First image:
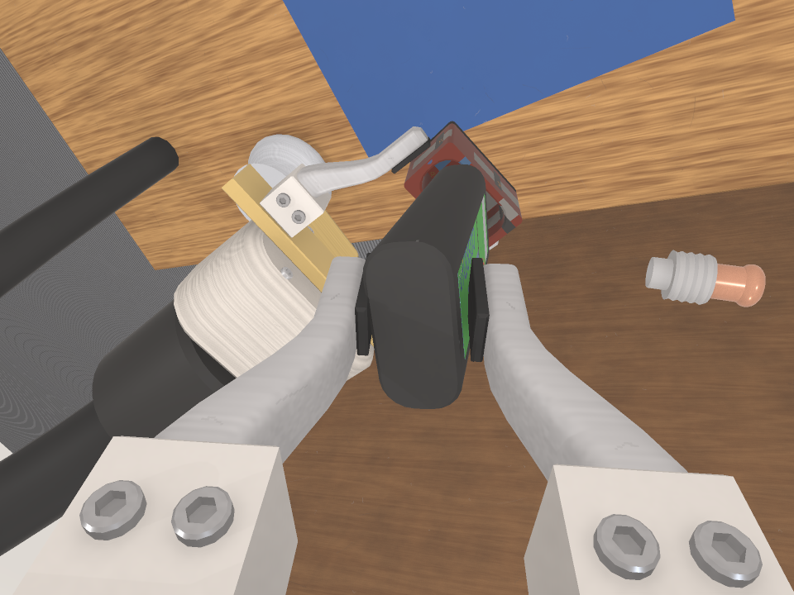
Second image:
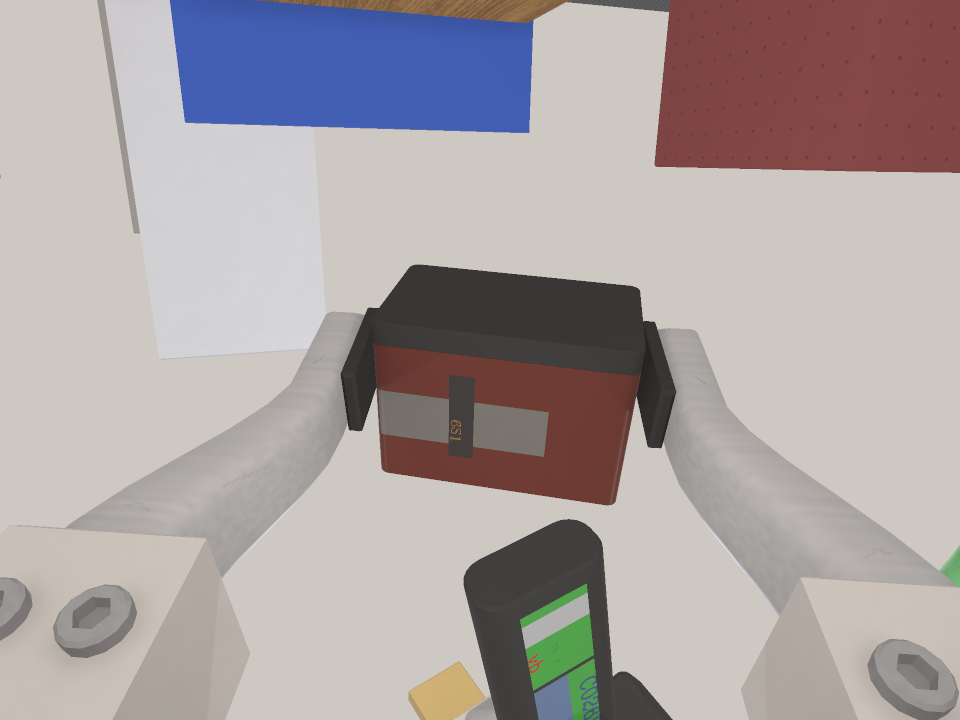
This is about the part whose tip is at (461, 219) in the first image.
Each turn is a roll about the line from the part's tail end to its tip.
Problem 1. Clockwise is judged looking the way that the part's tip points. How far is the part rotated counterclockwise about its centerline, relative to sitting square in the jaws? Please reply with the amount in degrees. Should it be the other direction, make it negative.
8.7
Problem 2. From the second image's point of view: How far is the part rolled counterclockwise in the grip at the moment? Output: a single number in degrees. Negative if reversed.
-8.7
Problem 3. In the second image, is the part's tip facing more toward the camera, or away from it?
toward
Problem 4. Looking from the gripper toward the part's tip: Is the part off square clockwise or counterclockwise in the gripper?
counterclockwise
